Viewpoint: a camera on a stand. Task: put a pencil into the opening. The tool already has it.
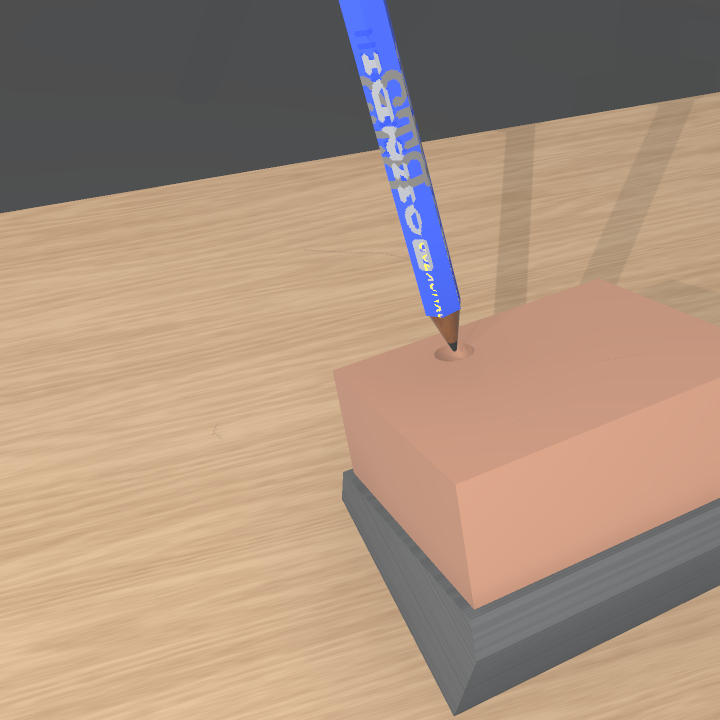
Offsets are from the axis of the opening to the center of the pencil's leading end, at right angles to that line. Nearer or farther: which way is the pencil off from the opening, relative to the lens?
Nearer
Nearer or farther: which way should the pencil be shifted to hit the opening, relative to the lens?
Farther
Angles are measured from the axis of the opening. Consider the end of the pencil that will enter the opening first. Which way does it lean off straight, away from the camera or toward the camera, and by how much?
Away from the camera, 7°
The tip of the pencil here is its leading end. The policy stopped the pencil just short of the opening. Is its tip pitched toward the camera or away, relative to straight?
Its tip is pitched away from the camera.
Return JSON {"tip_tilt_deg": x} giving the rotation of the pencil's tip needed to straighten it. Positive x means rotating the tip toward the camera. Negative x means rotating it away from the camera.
{"tip_tilt_deg": 7}
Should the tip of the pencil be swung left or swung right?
It should be swung left.
